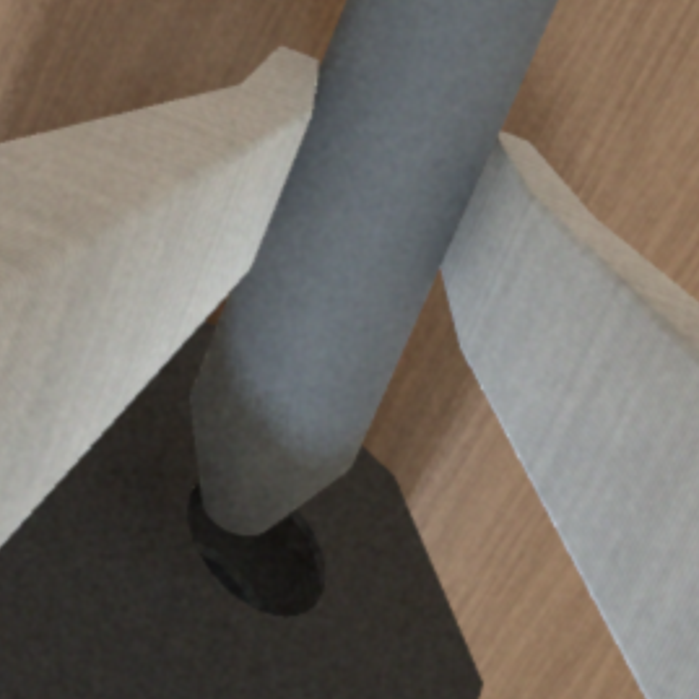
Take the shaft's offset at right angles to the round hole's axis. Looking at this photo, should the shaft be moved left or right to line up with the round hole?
It should be moved right.
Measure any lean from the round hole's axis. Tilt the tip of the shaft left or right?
Left
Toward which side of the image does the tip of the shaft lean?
Right
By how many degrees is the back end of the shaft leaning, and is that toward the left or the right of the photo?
13°, toward the left.
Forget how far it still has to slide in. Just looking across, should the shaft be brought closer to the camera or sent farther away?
farther away
